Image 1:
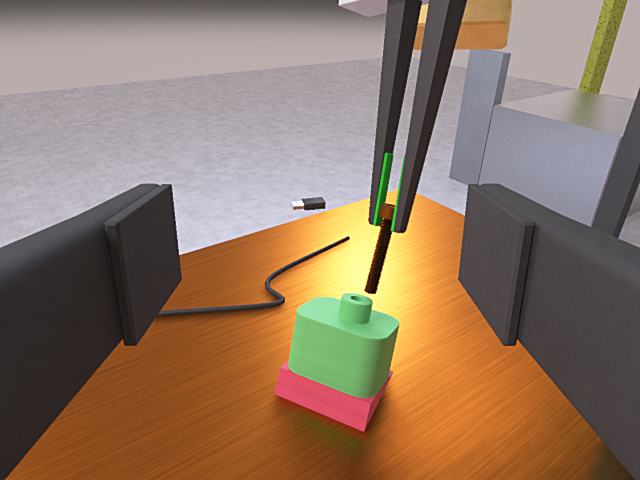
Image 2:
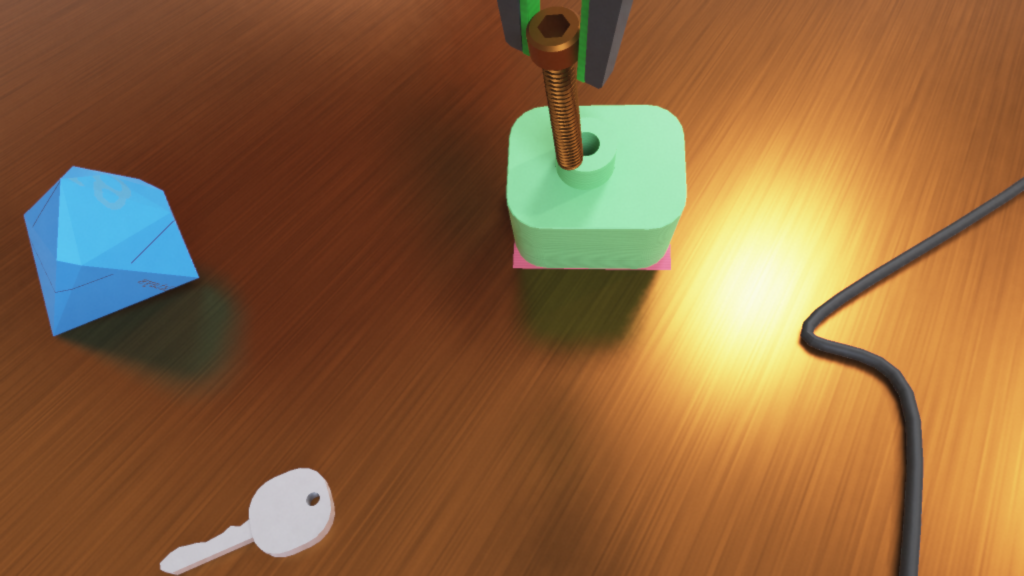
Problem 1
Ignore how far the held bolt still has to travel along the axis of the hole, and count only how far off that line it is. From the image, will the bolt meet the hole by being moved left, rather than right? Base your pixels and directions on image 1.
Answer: Yes
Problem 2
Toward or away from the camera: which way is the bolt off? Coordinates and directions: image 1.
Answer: Away from the camera
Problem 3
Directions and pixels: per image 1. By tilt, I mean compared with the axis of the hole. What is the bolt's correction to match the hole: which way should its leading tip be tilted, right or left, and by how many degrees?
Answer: Right, 3 degrees
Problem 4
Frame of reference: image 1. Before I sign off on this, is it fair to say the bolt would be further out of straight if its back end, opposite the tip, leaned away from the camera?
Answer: No
